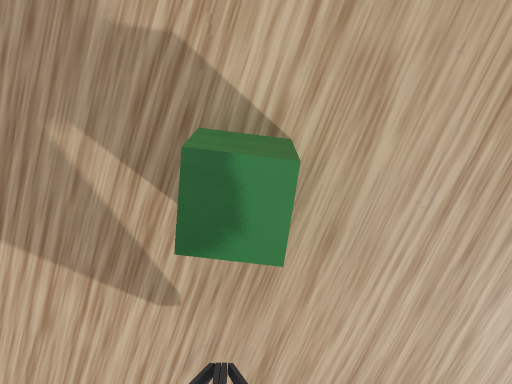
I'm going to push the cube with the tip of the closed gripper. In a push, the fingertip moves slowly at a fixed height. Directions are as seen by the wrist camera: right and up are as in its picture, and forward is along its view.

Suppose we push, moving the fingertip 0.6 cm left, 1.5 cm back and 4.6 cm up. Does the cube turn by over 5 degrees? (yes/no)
yes

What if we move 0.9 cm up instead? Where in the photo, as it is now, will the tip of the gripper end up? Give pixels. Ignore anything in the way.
(221, 335)
